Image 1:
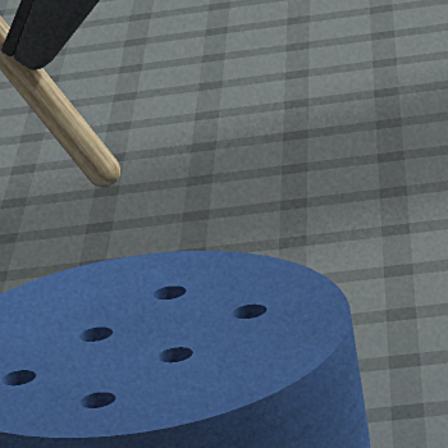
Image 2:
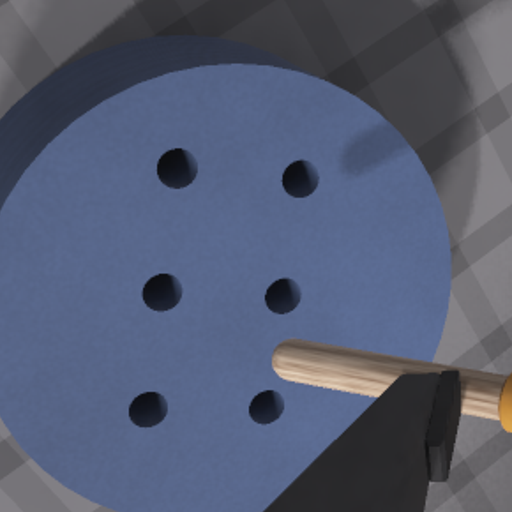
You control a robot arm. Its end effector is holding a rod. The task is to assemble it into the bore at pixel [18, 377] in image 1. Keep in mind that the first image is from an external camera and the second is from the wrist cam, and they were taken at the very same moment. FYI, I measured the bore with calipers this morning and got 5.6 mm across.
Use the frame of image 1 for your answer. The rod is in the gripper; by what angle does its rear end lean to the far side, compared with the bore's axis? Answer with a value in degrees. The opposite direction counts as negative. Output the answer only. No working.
21
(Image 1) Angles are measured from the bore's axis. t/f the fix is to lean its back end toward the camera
true
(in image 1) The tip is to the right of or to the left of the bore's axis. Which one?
right
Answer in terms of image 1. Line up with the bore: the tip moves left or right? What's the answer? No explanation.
left
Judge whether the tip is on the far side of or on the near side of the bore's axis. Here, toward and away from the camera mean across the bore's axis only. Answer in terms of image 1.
far side
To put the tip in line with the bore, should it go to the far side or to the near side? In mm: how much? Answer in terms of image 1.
near side, 1.5 mm
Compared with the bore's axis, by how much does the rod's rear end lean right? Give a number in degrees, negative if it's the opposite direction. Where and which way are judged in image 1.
-28
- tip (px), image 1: [113, 183]
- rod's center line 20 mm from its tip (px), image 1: [34, 85]
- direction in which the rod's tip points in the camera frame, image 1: [0.62, 0.78, -0.09]
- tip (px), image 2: [275, 356]
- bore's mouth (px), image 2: [300, 179]
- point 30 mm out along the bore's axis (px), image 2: [388, 239]
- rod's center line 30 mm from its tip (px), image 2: [489, 395]
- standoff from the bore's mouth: 29.2 mm
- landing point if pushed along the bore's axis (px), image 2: [203, 283]
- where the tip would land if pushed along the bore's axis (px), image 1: [143, 352]
